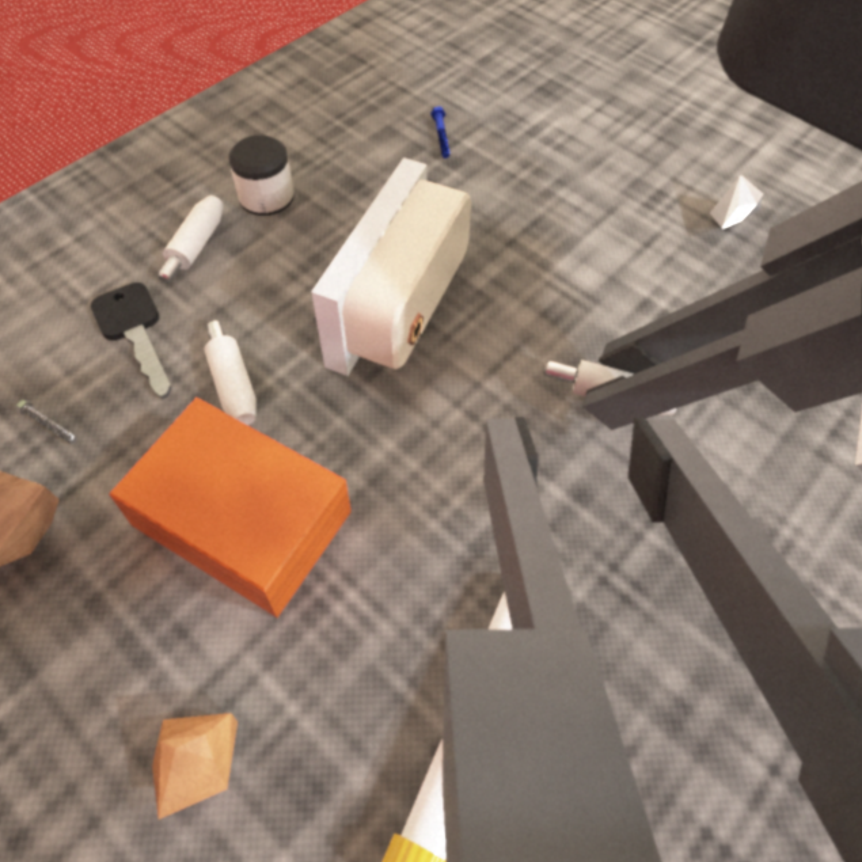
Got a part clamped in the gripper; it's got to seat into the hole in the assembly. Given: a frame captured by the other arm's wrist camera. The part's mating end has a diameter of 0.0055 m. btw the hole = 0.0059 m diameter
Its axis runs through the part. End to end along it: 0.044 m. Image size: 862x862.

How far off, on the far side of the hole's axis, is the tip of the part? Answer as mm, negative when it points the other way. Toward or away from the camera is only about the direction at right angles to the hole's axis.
1
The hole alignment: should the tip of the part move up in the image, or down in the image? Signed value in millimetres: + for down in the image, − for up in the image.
2
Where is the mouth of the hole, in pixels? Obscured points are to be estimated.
[417, 329]
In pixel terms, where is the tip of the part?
[544, 367]
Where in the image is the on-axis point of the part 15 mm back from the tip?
[588, 379]
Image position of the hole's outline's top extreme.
[419, 321]
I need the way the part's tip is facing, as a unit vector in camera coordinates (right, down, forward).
[-0.96, -0.26, 0.14]
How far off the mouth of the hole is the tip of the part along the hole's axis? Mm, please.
46 mm
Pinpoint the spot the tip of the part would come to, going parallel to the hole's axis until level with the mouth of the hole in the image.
[420, 324]
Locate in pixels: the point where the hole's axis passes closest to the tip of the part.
[542, 373]
